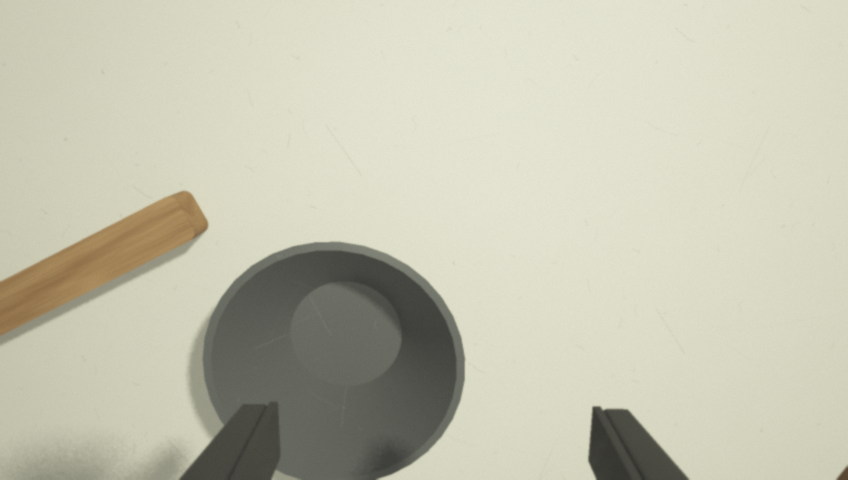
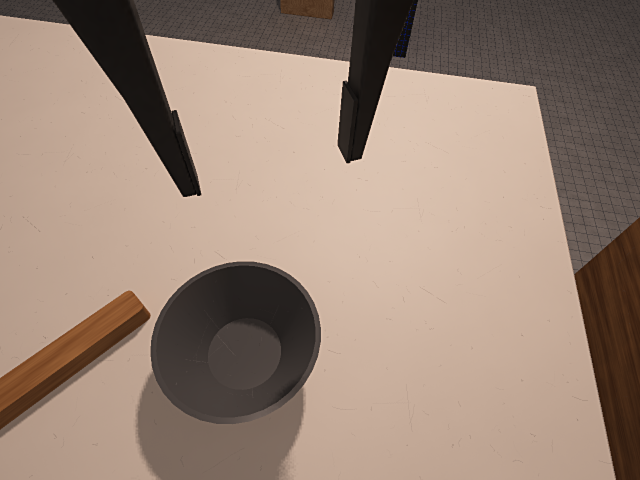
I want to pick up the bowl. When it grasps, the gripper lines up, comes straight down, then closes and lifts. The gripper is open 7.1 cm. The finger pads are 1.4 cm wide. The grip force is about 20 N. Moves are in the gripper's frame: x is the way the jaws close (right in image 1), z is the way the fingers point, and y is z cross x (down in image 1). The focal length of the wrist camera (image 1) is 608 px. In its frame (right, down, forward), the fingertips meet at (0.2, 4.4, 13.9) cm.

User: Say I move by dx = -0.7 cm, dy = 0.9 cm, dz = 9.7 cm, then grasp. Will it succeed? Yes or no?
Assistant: No

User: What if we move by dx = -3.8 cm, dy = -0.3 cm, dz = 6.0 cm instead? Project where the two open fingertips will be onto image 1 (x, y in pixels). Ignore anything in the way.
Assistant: (207, 320) and (426, 323)

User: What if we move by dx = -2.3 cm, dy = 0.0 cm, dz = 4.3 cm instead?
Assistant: (235, 351) and (473, 354)

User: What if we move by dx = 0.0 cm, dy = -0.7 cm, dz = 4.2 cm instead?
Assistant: (313, 331) and (553, 334)
